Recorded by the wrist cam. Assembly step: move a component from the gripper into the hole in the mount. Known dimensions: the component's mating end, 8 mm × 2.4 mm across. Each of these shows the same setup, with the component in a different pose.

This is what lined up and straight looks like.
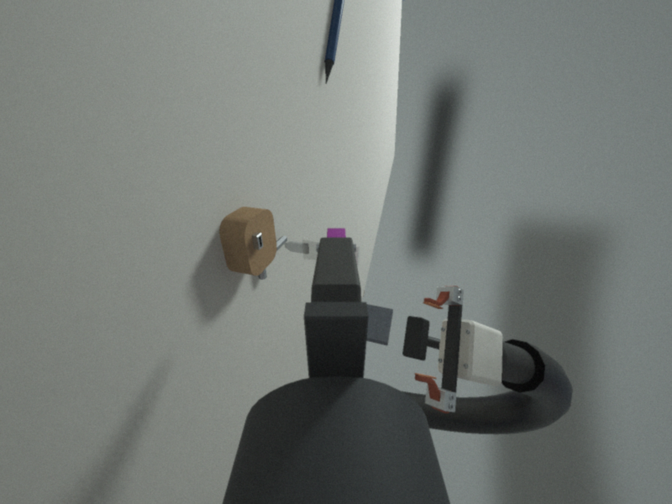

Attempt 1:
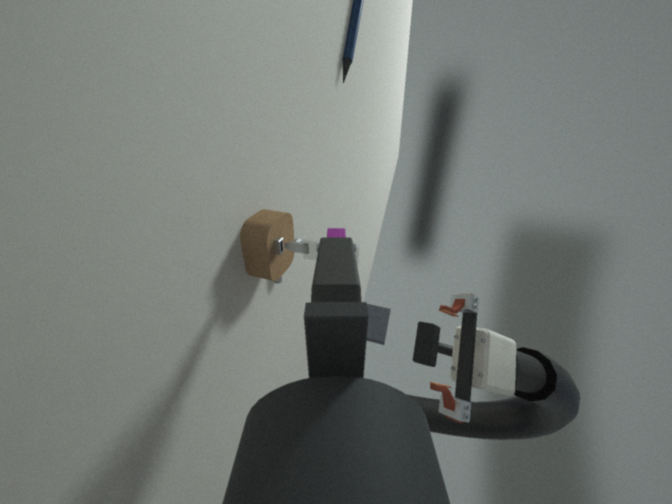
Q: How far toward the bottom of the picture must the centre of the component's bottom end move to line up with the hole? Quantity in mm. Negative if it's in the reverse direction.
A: +1.2
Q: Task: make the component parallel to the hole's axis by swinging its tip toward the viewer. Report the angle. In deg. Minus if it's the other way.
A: +1
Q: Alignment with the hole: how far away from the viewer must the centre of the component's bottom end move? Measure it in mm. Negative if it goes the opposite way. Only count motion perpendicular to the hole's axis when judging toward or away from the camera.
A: -1.8
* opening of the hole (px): [281, 246]
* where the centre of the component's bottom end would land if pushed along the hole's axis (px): [283, 245]
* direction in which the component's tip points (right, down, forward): [-0.96, -0.14, 0.25]

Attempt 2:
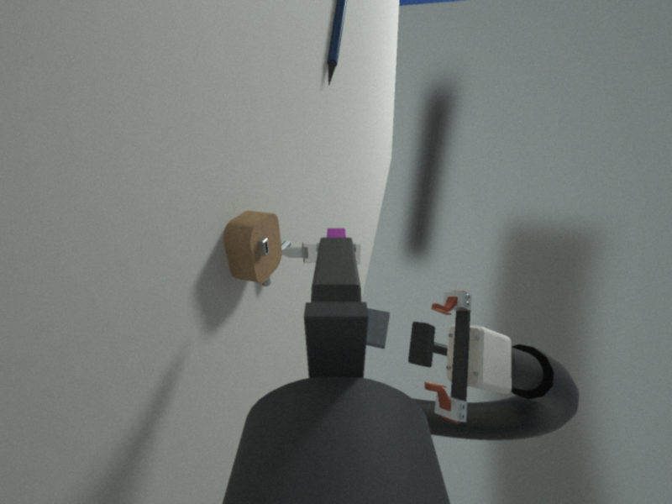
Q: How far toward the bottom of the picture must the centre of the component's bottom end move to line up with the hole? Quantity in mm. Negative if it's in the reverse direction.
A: -1.8
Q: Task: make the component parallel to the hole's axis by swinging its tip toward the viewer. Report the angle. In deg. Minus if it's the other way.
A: -8
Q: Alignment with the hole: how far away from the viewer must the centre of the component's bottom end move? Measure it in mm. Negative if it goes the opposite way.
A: -1.0
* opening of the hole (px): [266, 247]
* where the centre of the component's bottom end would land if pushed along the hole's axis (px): [266, 250]
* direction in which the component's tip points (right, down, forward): [-1.00, -0.02, 0.09]

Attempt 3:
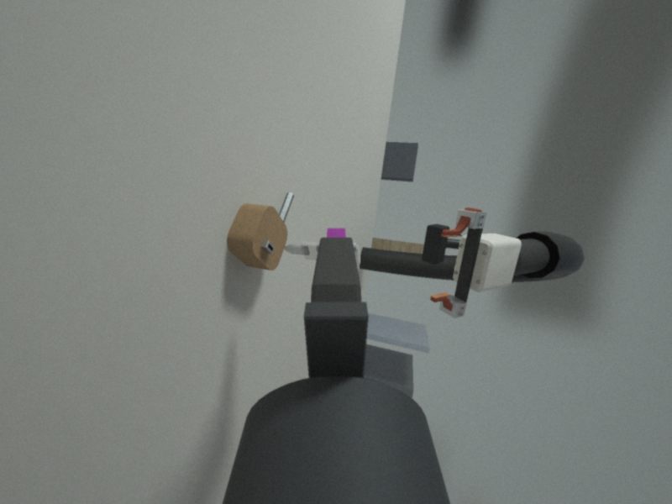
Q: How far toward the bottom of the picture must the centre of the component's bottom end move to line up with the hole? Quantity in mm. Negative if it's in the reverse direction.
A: +0.7
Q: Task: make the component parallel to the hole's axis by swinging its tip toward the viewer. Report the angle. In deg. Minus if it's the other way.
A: 0
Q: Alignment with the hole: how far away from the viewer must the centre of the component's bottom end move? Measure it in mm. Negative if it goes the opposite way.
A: +1.1
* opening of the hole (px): [270, 247]
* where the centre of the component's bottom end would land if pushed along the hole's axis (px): [270, 246]
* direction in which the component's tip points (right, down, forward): [-0.96, -0.08, 0.26]

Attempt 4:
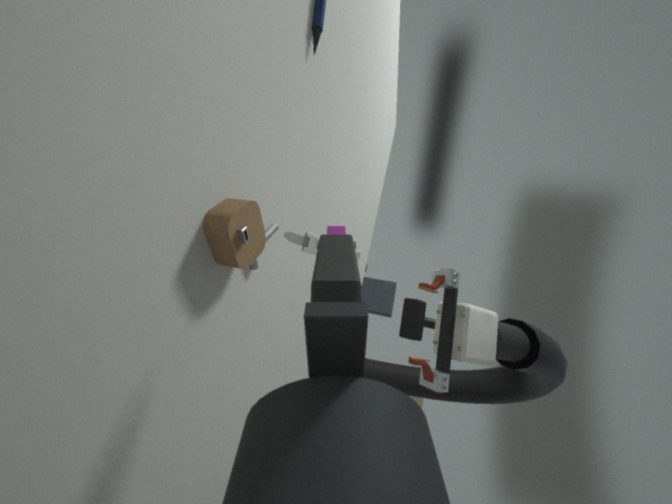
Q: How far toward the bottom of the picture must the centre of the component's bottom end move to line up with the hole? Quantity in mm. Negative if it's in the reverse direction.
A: +4.9
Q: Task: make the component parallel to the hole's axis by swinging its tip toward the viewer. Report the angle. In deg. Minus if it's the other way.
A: -10
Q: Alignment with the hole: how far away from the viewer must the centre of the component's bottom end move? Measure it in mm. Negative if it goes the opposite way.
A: -1.0
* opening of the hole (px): [246, 235]
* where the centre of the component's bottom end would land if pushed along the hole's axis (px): [247, 228]
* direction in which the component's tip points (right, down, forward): [-0.94, -0.34, 0.08]

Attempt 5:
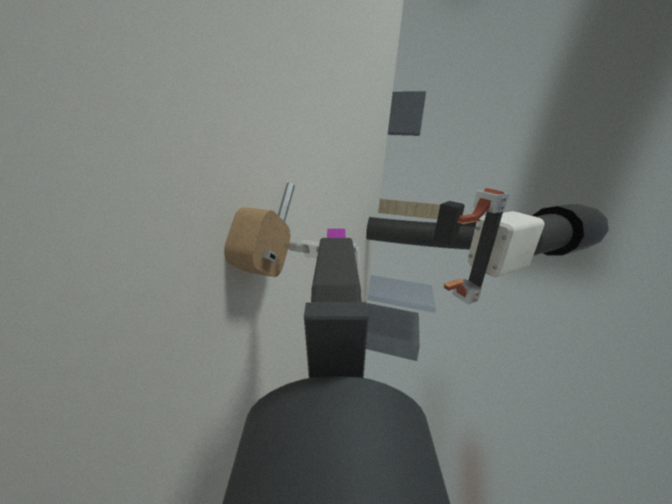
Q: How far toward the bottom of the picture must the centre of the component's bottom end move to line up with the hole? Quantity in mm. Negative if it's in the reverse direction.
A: +8.8
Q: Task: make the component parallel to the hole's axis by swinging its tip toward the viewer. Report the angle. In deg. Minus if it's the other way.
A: 0
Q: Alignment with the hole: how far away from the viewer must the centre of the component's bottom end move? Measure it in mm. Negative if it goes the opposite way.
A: -13.3
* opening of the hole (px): [272, 256]
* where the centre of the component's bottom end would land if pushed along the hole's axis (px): [283, 245]
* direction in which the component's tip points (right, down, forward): [-0.96, -0.14, 0.25]

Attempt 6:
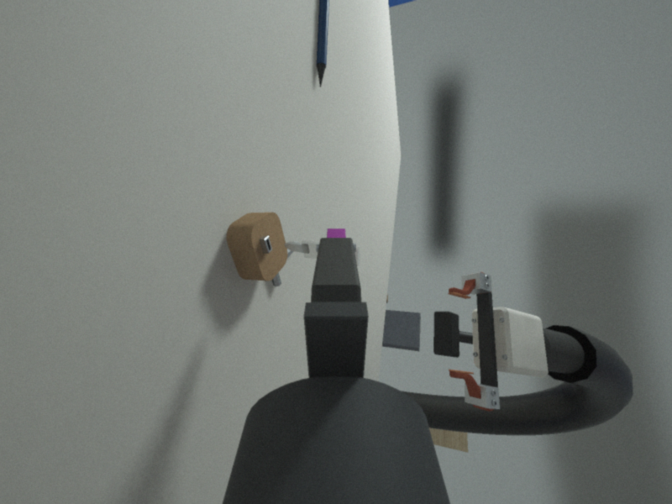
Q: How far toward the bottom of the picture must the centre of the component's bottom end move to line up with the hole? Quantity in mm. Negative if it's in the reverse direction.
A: -0.2
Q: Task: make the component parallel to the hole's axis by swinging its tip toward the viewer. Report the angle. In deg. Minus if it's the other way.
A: -4
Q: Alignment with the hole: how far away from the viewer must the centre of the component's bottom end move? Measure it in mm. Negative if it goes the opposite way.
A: -3.5
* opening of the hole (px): [268, 244]
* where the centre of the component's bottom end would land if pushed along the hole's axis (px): [271, 245]
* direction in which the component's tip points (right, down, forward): [-0.96, -0.14, 0.25]

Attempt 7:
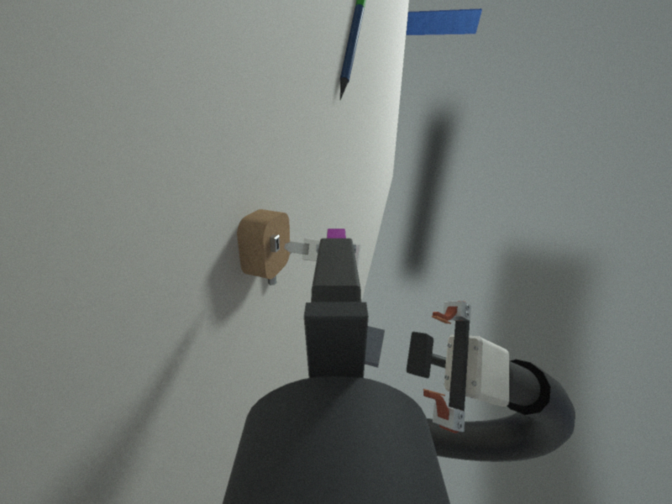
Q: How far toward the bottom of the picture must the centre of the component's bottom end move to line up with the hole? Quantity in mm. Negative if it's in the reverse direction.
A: -0.6
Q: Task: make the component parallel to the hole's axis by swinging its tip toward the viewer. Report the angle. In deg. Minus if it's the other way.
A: +1
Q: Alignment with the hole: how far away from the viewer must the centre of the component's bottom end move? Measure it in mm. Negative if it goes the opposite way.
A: +1.2
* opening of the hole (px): [277, 244]
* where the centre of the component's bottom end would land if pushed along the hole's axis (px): [276, 244]
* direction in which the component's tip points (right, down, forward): [-0.96, -0.13, 0.25]
